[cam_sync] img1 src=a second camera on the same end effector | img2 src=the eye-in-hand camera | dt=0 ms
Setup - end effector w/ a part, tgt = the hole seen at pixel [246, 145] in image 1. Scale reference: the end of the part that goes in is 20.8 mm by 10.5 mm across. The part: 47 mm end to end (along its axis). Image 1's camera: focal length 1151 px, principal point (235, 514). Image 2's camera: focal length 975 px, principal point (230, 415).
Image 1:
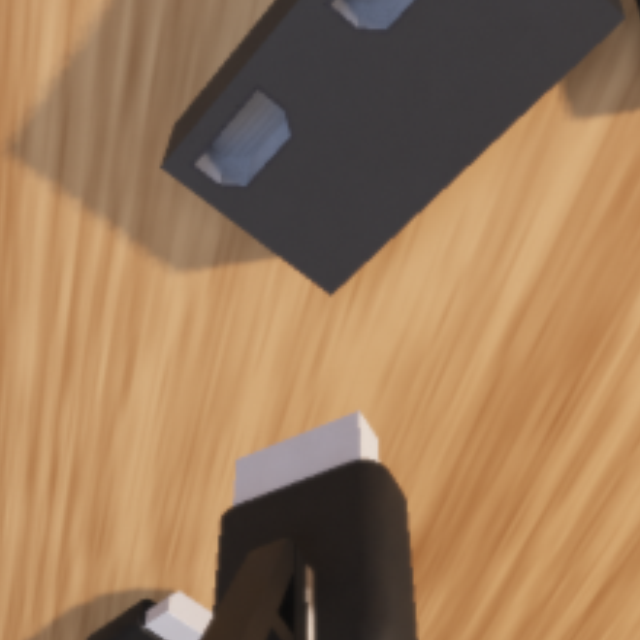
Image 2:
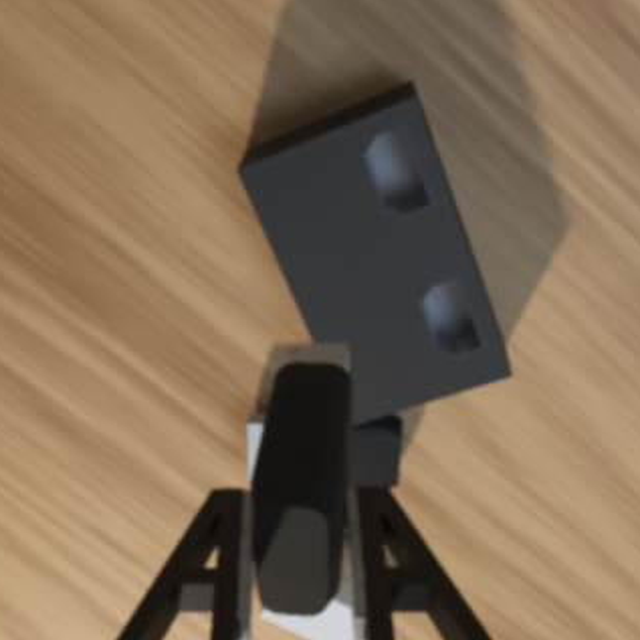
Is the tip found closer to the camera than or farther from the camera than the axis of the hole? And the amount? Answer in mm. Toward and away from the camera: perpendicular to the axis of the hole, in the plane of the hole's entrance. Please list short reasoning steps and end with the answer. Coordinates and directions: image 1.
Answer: Image 1: tip at (312, 457), hole at (246, 145)
Image 2: tip at (319, 391), hole at (395, 174)
Let g be the gap along the axis, d the offset away from image 1's camera, and s the offset to the right in image 1
s ≈ 19.7 mm
In image 1 it looks 42.1 mm out along the axis: 0.47 g + 0.88 d - 0.08 s = 42.1
In image 2 it looks 37.8 mm out along the axis: 0.29 g - 0.62 d + 0.73 s = 37.8
Solving: g = 87.2 mm, d = 3.0 mm
=> farther, 3.0 mm

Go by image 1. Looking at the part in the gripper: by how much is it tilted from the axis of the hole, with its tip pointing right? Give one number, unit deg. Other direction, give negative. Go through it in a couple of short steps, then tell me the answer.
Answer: Tip at (312, 457)
20 mm back along its center line: (312, 552)
If it were straight, that would be at (303, 553)
The difference has a component of 8.5 px right
At about 7.13 px/mm, that's 8.5 / 7.13 = 1.2 mm
Its rear end leans asin(1.2 / 20) = 3° that way, so its tip points left
=> -3

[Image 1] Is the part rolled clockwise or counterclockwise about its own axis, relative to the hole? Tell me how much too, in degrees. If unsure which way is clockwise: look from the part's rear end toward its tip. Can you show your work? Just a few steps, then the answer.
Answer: Across its tip, its midline runs from (253, 480) to (374, 433)
Matched to the hole, that would run from (269, 494) to (358, 417)
So it's rolled about 22° clockwise
=> clockwise, 22°

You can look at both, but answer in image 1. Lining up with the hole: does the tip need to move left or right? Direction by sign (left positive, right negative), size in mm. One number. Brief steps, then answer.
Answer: Tip at (312, 457), hole at (246, 145)
Gap along the axis ≈ 87.6 mm
Pushed straight in, it lands at (339, 172)
Its miss has a component of 96.1 px right
Scale that way ≈ 4.88 px/mm
Offset = 96.1 / 4.88 = 19.7 mm
=> 19.7
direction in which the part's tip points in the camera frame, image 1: [0.05, -0.70, 0.71]
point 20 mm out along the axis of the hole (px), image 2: (396, 199)
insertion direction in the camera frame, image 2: [0.14, -0.51, 0.85]
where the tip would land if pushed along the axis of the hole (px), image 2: (339, 228)
